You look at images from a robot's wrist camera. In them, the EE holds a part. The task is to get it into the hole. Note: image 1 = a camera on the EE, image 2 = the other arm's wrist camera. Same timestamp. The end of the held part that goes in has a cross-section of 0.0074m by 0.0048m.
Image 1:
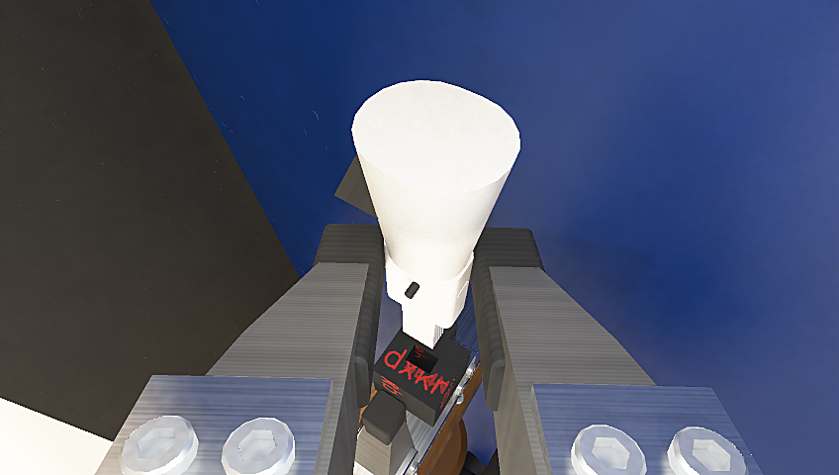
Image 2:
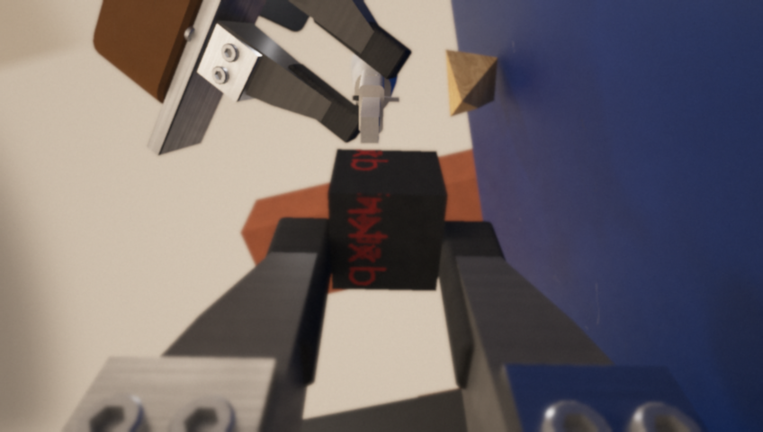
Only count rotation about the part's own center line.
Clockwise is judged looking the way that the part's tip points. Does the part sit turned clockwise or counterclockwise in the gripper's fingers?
Clockwise

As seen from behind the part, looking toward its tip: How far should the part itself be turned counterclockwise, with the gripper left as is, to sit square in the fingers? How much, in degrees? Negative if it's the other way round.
31

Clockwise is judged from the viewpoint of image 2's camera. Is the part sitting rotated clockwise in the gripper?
No
